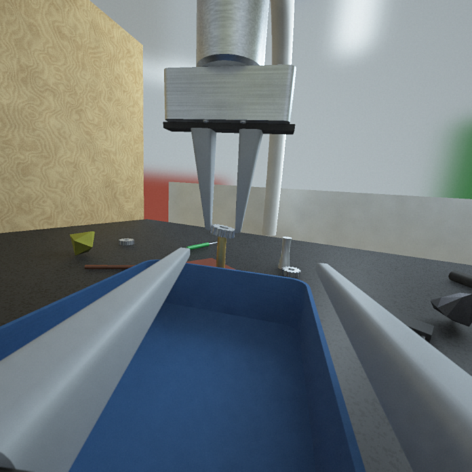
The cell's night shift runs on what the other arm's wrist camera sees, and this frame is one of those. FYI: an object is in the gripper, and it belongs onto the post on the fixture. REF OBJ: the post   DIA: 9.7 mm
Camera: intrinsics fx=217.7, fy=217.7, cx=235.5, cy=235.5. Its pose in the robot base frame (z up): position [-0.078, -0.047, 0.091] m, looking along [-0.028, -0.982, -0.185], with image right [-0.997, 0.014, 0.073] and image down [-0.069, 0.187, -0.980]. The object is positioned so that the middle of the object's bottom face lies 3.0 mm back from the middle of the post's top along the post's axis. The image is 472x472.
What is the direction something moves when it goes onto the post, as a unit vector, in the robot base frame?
[0.00, 0.00, -1.00]
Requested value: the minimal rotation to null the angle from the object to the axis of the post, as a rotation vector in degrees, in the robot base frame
[2, 9, 0]
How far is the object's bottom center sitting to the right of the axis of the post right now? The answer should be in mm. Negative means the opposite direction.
0.0
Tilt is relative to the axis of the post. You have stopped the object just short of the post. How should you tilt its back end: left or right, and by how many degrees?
Left, 9°
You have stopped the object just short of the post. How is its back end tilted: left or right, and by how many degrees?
Right, 9°
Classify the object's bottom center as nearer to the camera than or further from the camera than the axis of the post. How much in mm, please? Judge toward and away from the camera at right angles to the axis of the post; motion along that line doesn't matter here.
Can't tell exactly from this view: probably between 15.0 mm nearer and 8.0 mm further. A closer look or another angle would help.
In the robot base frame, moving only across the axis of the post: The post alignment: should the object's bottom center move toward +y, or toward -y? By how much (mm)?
Unclear from this view: probably between 4.0 mm -y and 18.0 mm +y. A closer look or another angle would help.
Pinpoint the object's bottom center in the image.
[222, 234]
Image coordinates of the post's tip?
[222, 237]
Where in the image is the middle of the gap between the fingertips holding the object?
[222, 231]
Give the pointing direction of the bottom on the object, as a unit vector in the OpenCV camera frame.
[-0.23, 0.95, 0.21]
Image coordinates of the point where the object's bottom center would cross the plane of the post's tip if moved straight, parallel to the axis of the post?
[222, 237]
